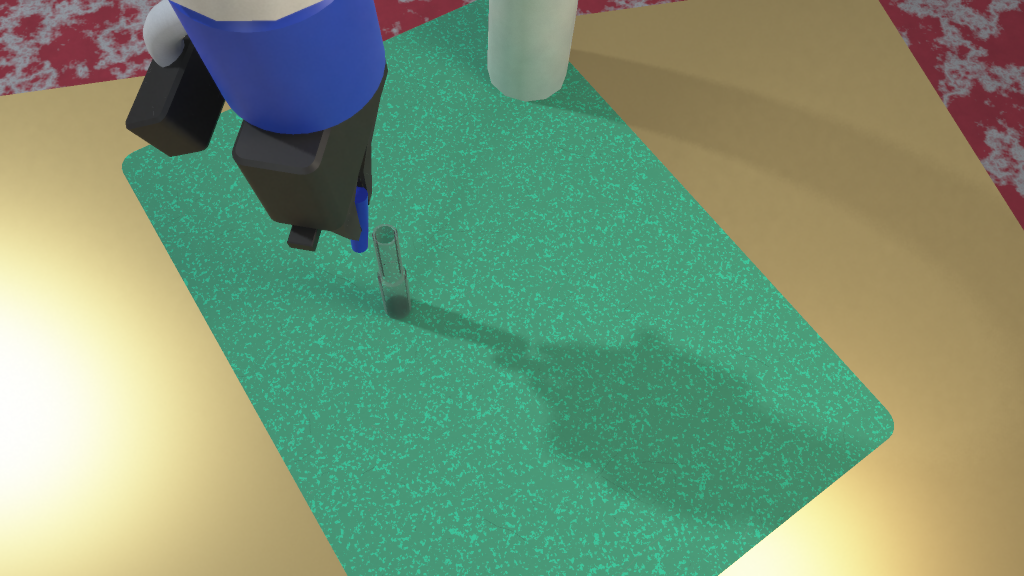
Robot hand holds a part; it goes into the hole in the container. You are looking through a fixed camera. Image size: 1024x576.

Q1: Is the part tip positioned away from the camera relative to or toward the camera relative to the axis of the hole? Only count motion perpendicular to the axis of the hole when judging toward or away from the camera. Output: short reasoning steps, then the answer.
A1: Tip at (359, 246), hole at (384, 234)
Gap along the axis ≈ 1.9 mm
Pushed straight in, it lands at (360, 248)
Its miss has a component of 8.4 px toward the camera
Scale that way ≈ 1.52 px/mm
Offset = 8.4 / 1.52 = 5.5 mm
=> toward
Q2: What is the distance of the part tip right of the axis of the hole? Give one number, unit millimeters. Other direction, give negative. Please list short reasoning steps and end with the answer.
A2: Tip at (359, 246), hole at (384, 234)
Gap along the axis ≈ 1.9 mm
Pushed straight in, it lands at (360, 248)
Its miss has a component of 27.0 px left
Scale that way ≈ 1.79 px/mm
Offset = 27.0 / 1.79 = 15.1 mm
=> -15.1
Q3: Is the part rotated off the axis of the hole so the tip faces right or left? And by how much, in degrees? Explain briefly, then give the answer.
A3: Tip at (359, 246)
30 mm back along its center line: (357, 212)
If it were straight, that would be at (352, 217)
The difference has a component of 5.5 px right
At about 1.93 px/mm, that's 5.5 / 1.93 = 2.8 mm
Its tail end leans asin(2.8 / 30) = 5° that way, so its tip points left
=> left, 5°
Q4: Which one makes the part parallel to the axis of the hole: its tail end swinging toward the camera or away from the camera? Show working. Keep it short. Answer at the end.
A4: If it were straight, the part would be seen about 31° from end-on
It's seen about 37° from end-on
Its tail end leans 37 - 31 = 6° away from the camera, so its tip points toward the camera
=> toward
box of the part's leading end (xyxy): [351, 239, 367, 252]
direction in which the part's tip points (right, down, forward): [-0.12, 0.55, 0.82]
